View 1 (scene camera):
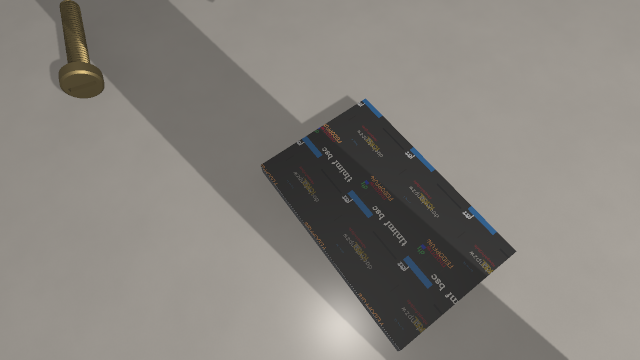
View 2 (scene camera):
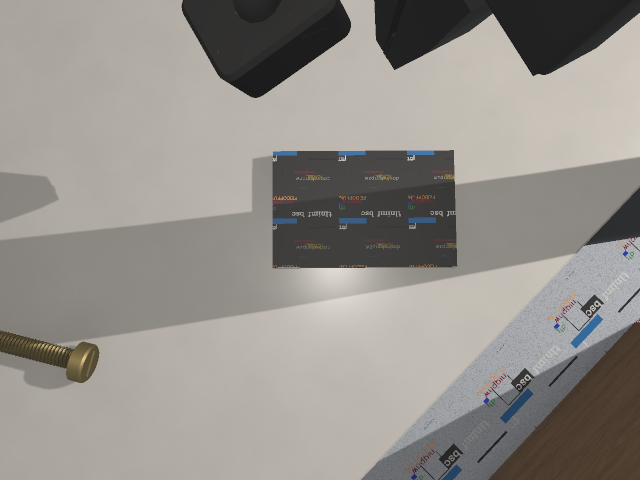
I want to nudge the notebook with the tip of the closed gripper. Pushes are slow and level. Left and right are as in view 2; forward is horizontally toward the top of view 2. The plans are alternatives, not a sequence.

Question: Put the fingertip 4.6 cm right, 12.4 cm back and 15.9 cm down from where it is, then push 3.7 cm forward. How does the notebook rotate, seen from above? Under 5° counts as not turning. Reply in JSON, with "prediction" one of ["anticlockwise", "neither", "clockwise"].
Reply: {"prediction": "anticlockwise"}

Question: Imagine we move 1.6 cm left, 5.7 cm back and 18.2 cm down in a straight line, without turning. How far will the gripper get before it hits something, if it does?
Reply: About 16.0 cm

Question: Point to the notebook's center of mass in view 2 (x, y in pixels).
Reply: (363, 209)

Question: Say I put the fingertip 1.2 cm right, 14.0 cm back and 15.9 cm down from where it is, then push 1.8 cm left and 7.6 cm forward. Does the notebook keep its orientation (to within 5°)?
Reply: Yes.

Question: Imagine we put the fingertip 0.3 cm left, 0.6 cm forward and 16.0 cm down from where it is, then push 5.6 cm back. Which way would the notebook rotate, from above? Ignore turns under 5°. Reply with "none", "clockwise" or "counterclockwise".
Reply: none

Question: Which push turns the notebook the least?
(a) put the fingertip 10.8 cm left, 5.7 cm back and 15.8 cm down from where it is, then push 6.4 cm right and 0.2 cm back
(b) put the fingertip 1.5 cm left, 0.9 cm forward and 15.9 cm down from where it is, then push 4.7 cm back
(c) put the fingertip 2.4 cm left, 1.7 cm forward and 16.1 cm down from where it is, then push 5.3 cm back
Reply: (a)
